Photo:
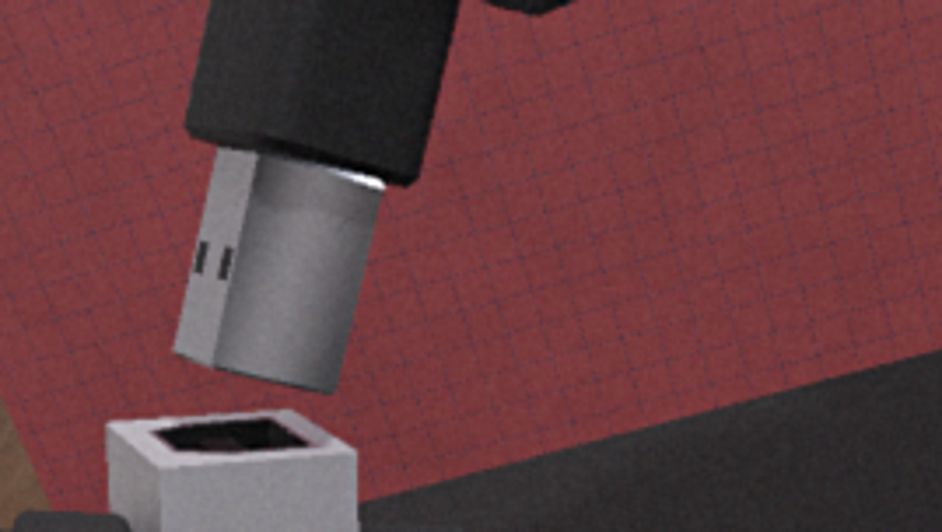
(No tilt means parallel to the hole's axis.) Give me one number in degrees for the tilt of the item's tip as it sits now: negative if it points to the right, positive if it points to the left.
+14°

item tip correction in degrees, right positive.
14

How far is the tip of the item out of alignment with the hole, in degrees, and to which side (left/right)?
14 degrees, left

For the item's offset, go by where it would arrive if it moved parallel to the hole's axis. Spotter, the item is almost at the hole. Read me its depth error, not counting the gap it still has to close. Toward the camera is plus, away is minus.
+3.7 mm

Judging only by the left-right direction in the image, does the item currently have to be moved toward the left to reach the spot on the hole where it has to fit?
Yes

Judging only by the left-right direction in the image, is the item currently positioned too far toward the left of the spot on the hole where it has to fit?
No

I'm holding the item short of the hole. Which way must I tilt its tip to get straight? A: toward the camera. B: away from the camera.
B

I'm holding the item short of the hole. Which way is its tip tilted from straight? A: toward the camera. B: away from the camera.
A

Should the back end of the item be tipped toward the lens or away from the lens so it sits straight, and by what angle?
Toward the lens, 8°
